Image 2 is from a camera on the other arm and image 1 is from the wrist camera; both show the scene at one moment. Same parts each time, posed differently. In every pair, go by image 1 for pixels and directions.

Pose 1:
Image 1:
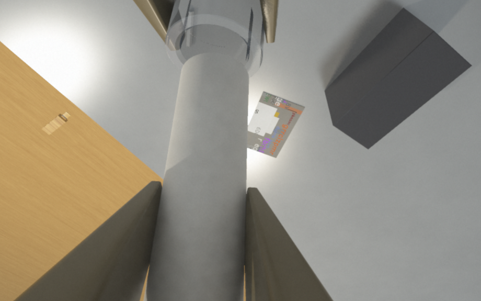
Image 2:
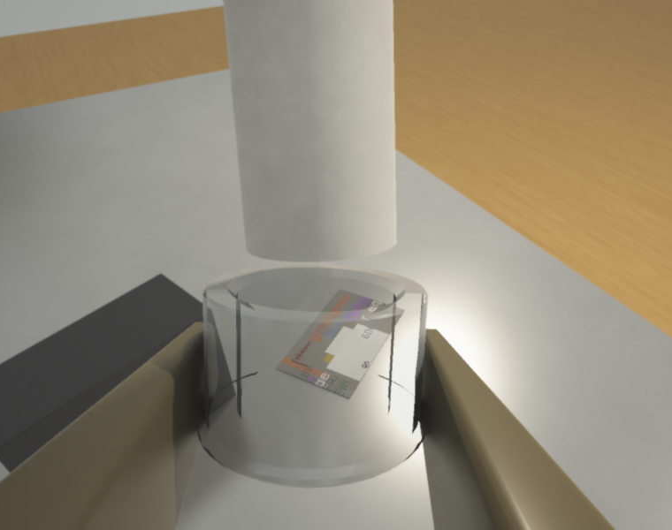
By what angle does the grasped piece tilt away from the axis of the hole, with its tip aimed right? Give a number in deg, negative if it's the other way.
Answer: -3
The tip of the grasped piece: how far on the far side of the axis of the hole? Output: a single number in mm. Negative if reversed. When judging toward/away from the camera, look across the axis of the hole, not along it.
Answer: 6.3
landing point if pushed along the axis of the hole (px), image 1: (217, 65)
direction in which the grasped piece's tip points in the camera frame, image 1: [0.03, -0.88, 0.47]
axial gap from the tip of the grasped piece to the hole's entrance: 7.4 mm

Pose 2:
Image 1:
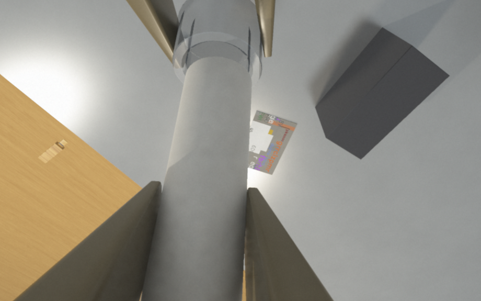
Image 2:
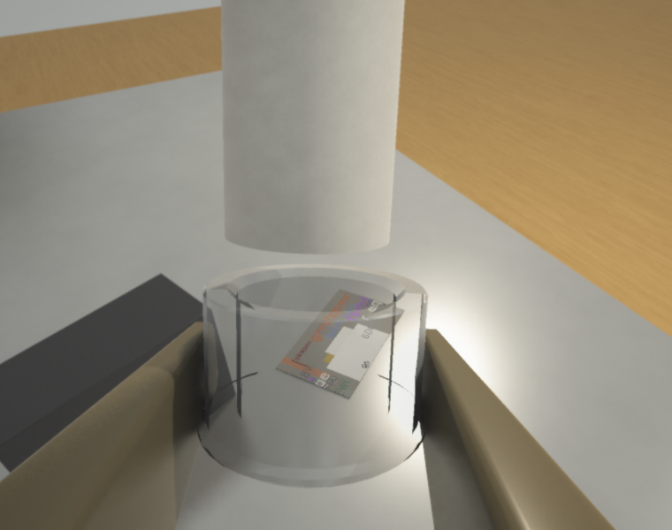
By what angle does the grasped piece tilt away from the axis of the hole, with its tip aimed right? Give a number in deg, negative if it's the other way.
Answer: 1
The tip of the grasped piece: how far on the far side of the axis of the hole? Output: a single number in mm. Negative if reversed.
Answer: -2.2
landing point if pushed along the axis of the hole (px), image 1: (220, 66)
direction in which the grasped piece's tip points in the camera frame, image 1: [0.05, -0.86, 0.51]
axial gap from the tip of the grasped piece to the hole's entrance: 10.0 mm

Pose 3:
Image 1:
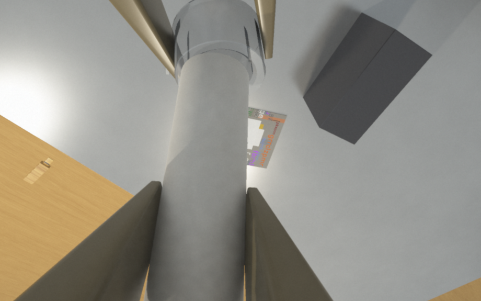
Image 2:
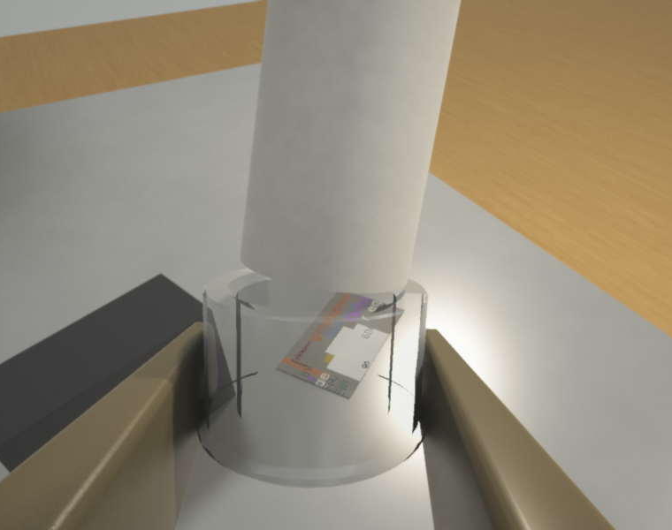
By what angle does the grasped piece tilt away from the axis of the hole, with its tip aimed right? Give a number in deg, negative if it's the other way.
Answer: 7
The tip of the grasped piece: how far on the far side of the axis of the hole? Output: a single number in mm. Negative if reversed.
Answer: -4.9
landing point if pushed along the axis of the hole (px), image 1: (214, 69)
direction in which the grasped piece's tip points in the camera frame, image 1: [0.03, -0.88, 0.47]
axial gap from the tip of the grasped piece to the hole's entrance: 5.1 mm
